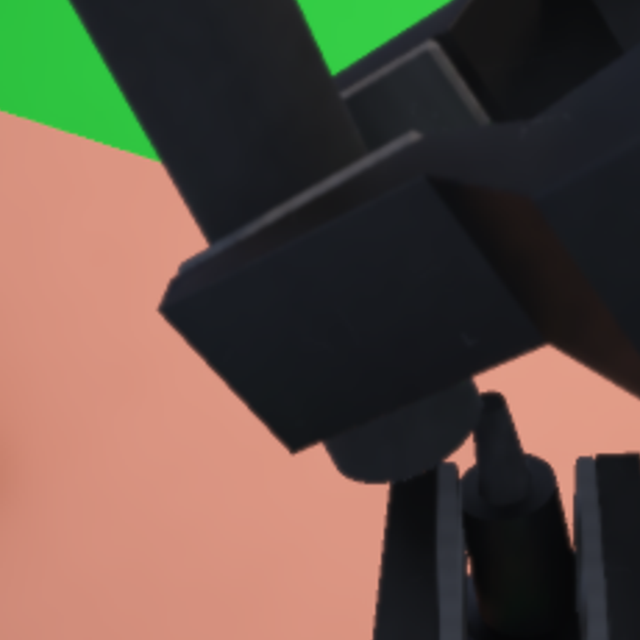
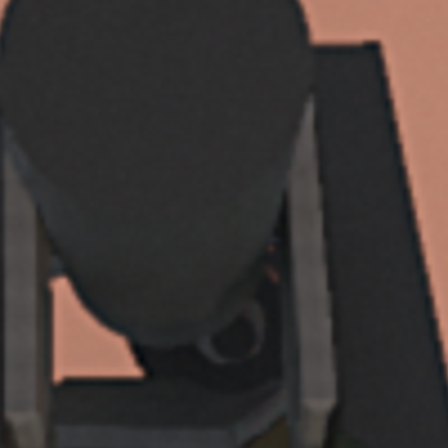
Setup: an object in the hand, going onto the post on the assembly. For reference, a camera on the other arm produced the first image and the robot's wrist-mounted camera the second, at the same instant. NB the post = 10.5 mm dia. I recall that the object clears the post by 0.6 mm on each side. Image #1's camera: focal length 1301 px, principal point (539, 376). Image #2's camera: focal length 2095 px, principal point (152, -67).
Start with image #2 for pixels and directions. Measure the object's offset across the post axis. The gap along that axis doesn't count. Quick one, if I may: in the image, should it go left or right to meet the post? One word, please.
right

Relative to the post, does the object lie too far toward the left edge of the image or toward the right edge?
It lies too far toward the left edge.

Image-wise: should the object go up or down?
Down

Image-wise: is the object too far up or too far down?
Too far up

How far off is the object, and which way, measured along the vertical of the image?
6 mm toward the top

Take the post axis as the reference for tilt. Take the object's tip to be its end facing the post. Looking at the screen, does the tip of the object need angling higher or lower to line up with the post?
Higher
